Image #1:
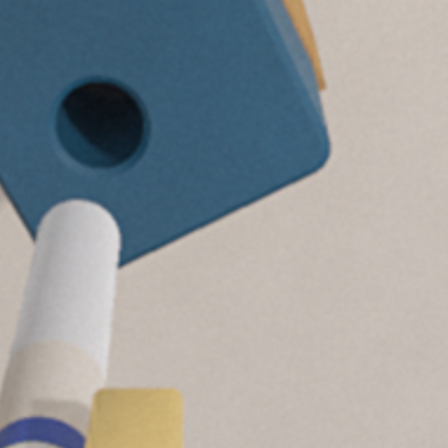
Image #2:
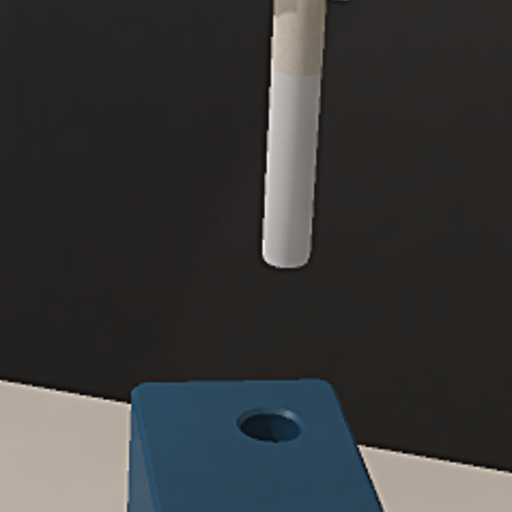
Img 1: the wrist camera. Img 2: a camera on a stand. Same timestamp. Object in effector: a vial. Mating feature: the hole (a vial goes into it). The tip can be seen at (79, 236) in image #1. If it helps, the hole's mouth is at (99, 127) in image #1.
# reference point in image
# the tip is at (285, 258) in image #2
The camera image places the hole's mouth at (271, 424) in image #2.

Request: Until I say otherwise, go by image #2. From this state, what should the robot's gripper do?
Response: Shift the vial 0.16 cm to the near side. Then push it straight in.
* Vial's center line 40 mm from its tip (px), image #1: (48, 418)
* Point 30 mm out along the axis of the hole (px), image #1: (79, 214)
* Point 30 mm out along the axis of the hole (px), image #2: (282, 273)
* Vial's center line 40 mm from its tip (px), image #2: (298, 34)
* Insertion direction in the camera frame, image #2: [-0.02, 0.90, 0.44]
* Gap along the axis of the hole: 3.20 cm
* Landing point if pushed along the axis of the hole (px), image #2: (273, 420)
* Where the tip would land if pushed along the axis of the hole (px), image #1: (99, 141)

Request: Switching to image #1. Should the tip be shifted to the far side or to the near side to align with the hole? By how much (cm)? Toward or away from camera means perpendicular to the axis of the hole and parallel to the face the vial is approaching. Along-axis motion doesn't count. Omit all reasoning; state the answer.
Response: Near side, 0.16 cm
